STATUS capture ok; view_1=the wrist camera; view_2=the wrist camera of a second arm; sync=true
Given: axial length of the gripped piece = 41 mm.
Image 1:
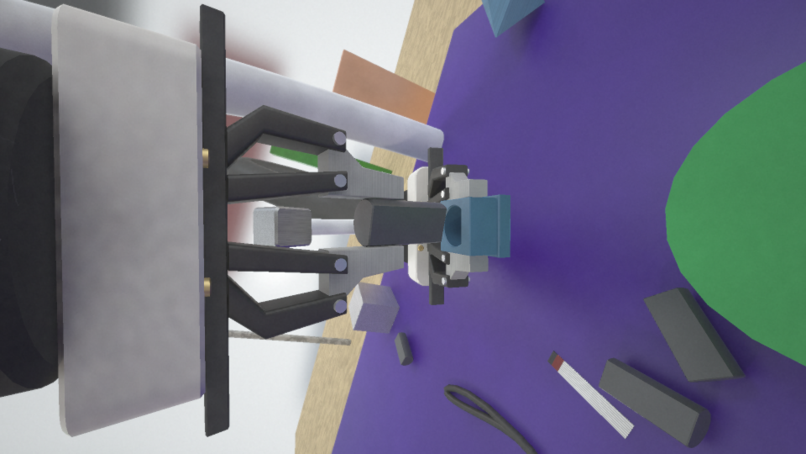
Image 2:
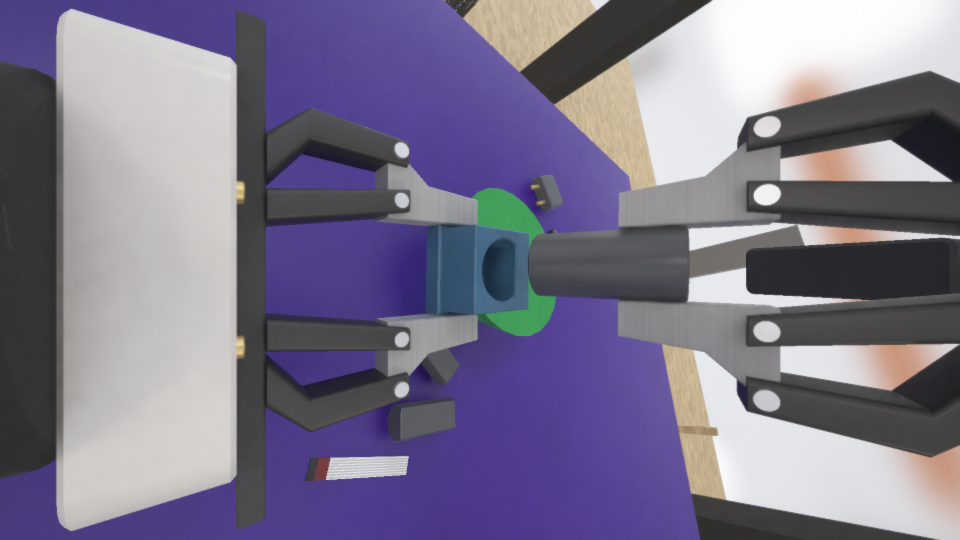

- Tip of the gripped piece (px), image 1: [436, 222]
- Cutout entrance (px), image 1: [453, 226]
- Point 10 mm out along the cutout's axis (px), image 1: [436, 226]
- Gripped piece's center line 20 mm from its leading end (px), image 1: [404, 222]
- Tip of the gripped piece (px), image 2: [538, 264]
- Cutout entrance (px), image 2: [504, 270]
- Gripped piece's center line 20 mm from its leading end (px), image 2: [603, 264]
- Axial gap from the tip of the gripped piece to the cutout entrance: 11.8 mm
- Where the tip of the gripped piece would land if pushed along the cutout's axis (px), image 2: [510, 265]
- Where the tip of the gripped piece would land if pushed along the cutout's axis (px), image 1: [456, 222]
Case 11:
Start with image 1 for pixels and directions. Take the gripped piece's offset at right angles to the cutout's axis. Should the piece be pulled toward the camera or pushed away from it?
pushed
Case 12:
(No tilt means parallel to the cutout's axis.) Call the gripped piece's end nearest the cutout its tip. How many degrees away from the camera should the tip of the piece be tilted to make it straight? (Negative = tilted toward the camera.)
-15°
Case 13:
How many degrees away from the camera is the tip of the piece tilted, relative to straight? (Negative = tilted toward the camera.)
15°
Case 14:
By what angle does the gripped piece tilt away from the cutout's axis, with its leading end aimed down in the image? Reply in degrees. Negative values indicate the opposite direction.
0
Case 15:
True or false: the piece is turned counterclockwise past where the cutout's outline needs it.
False
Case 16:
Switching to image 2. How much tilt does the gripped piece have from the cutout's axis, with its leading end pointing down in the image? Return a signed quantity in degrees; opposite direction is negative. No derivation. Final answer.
0
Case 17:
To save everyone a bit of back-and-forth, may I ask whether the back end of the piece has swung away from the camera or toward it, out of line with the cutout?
Away
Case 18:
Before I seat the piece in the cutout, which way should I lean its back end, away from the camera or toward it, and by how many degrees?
Toward the camera, by 15 degrees.
